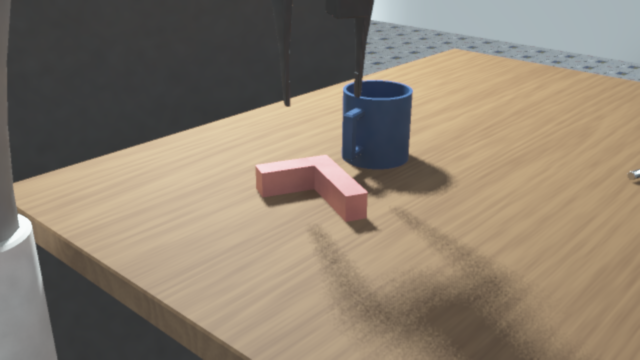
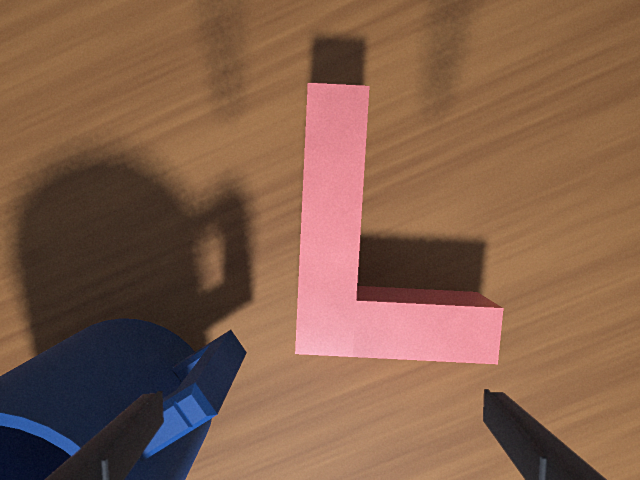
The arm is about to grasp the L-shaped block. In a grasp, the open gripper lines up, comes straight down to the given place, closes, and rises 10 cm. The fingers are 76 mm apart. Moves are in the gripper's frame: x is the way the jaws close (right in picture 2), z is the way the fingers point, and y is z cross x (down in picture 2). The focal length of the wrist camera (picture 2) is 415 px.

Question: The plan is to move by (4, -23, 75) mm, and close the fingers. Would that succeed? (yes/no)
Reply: yes

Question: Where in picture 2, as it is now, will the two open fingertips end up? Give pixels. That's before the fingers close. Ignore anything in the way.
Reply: (240, 261) and (424, 260)

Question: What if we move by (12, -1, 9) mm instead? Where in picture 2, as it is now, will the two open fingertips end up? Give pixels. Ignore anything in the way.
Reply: (222, 385) and (516, 383)

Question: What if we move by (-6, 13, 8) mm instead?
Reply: (154, 437) and (445, 436)
